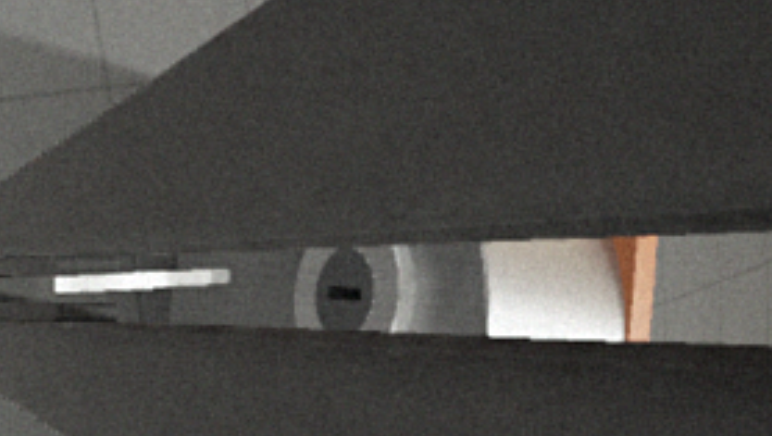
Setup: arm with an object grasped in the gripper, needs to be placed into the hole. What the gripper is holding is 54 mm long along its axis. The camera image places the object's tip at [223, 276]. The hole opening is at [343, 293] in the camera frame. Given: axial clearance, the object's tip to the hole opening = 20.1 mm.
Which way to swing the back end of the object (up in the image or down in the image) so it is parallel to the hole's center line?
Up
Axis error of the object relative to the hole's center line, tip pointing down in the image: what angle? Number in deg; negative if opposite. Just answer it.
-8
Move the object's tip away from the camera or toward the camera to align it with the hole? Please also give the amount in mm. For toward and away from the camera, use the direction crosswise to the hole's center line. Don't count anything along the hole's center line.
Toward, 4.7 mm
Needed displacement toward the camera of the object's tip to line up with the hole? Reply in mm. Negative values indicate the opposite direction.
4.7
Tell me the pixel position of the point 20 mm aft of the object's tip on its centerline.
[108, 281]
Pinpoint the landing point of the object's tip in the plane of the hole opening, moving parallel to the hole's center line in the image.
[325, 289]
